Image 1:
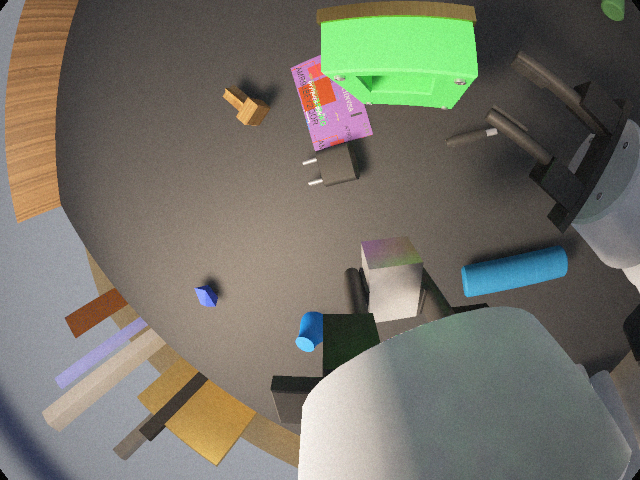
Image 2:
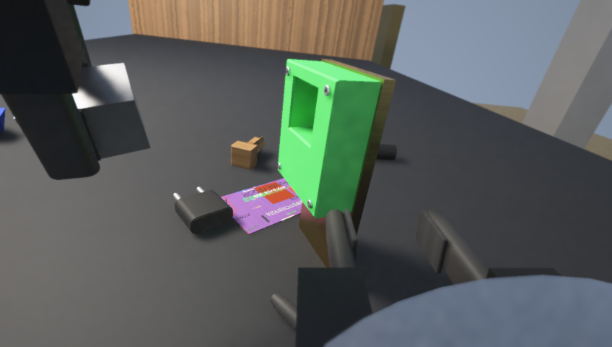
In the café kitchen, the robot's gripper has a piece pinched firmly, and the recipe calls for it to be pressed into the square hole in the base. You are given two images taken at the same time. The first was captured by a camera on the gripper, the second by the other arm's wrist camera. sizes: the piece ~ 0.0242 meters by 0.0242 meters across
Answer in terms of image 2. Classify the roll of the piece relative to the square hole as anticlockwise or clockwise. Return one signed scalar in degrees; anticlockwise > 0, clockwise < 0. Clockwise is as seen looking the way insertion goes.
-22
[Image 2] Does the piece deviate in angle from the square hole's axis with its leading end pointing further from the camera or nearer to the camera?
further
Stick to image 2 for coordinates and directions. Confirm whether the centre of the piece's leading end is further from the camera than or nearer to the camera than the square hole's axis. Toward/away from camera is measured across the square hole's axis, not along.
nearer
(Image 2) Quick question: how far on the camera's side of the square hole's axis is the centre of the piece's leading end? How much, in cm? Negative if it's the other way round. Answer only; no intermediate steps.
+0.12
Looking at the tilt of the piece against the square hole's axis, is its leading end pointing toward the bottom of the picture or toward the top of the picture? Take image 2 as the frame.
up
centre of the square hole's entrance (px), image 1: (398, 85)
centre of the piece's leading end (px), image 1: (390, 251)
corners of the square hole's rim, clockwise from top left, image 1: (358, 76), (432, 78), (429, 94), (372, 92)
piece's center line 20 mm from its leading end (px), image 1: (389, 284)
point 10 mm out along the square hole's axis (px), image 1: (398, 107)
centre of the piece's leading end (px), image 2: (137, 106)
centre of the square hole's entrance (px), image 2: (301, 110)
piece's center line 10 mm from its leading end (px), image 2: (109, 111)
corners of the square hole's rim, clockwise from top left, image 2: (293, 77), (317, 89), (309, 145), (288, 127)
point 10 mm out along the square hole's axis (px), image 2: (283, 110)
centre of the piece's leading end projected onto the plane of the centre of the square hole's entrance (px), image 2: (302, 106)
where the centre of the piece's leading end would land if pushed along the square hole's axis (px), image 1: (399, 84)
